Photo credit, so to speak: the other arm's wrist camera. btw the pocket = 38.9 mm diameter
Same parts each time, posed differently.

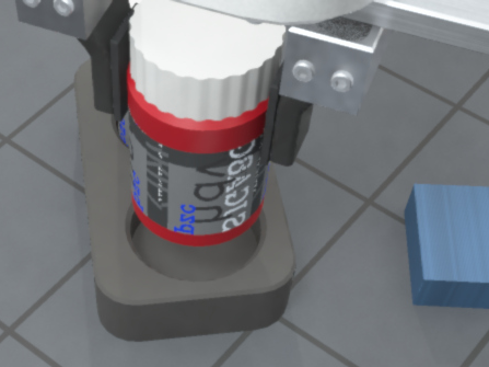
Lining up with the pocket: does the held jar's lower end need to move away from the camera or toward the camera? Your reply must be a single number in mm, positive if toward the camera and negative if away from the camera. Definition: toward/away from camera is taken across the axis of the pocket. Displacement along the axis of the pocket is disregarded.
-0.2
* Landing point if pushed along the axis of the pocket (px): (195, 224)
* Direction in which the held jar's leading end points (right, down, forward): [0.02, 0.49, 0.87]

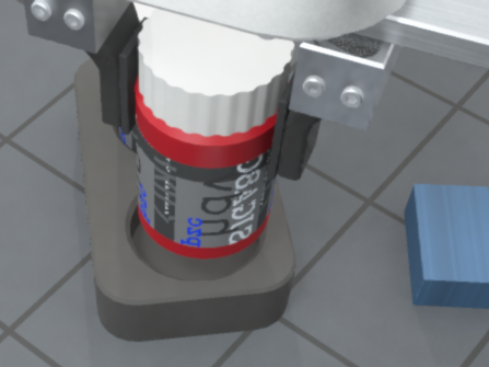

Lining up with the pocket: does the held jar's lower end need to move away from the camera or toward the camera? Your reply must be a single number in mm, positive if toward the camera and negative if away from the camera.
-2.5

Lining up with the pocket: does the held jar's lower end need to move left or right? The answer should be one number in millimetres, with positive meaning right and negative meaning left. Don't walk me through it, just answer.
-2.0
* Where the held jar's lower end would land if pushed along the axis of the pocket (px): (201, 231)
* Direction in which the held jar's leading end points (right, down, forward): [0.02, 0.49, 0.87]

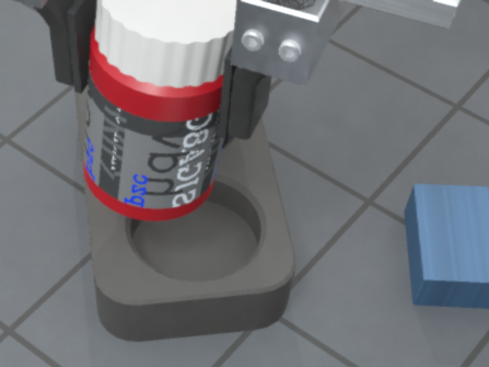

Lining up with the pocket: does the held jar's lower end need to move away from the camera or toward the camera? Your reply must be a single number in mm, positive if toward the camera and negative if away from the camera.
6.0

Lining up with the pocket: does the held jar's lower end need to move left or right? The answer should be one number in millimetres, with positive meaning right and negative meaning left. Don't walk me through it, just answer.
14.2
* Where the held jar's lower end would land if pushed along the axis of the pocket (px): (148, 207)
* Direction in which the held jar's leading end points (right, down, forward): [-0.09, 0.52, 0.85]

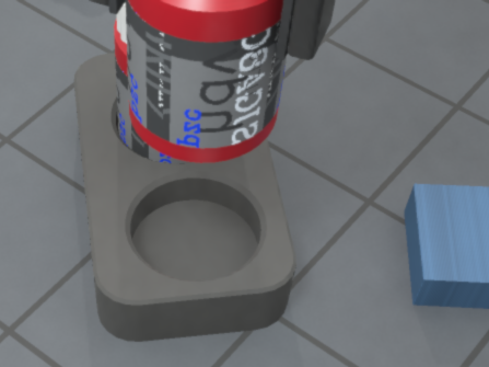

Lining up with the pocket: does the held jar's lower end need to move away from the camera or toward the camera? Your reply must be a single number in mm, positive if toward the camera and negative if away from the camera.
0.0

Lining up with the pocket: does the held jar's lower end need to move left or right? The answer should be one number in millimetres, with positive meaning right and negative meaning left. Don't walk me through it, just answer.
0.0
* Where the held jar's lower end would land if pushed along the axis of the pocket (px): (195, 224)
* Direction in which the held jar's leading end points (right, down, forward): [0.02, 0.49, 0.87]

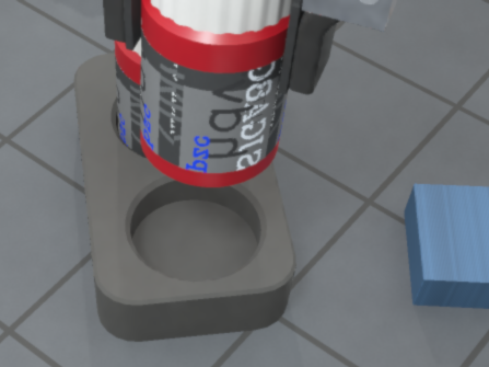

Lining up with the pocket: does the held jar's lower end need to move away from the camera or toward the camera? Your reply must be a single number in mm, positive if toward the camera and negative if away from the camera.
5.9

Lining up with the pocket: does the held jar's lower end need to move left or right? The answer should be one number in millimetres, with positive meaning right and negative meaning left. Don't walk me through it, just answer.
-2.1
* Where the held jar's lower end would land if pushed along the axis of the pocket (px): (203, 209)
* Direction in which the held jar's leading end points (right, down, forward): [0.00, 0.54, 0.84]

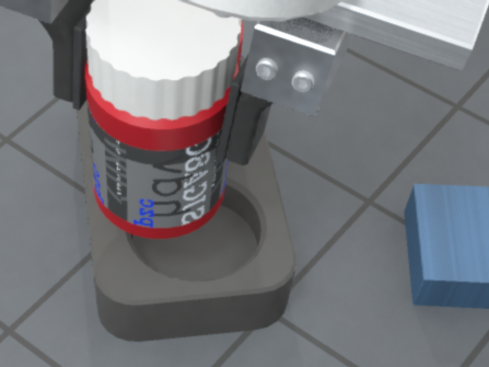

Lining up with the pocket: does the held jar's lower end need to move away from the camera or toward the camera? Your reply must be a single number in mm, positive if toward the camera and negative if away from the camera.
3.0

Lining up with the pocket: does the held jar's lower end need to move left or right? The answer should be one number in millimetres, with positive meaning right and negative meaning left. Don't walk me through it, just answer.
11.1
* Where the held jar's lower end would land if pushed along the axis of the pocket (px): (158, 215)
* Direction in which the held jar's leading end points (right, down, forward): [0.01, 0.45, 0.89]

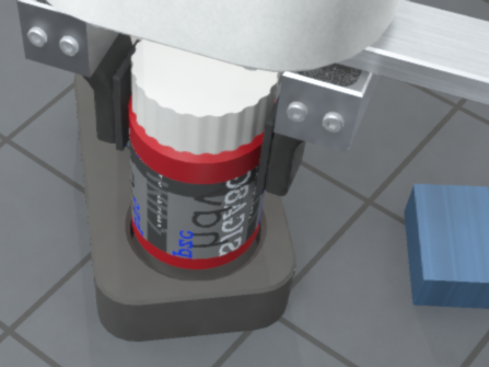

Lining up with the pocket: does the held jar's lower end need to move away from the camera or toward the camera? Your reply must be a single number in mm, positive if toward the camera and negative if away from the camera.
0.4

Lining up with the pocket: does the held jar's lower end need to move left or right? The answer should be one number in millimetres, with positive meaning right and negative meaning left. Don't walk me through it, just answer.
0.2
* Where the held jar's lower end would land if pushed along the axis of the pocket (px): (195, 223)
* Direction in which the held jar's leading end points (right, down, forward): [0.02, 0.48, 0.88]
